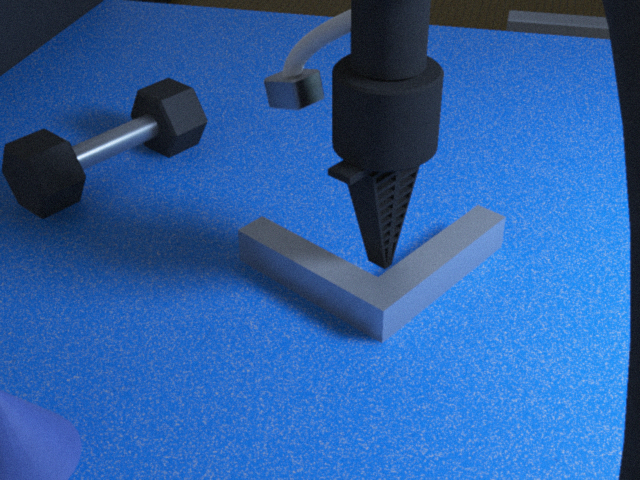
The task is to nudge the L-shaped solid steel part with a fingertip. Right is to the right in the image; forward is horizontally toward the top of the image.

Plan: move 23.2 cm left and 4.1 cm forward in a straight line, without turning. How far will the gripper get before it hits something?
About 3.3 cm
